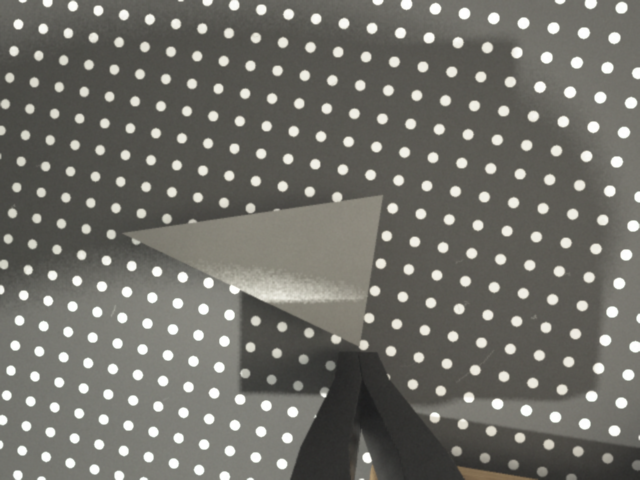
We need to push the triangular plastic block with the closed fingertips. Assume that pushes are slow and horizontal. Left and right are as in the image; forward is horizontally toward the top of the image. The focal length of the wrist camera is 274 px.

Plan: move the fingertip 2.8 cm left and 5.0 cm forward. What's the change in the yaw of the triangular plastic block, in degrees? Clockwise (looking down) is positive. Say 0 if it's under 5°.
-25
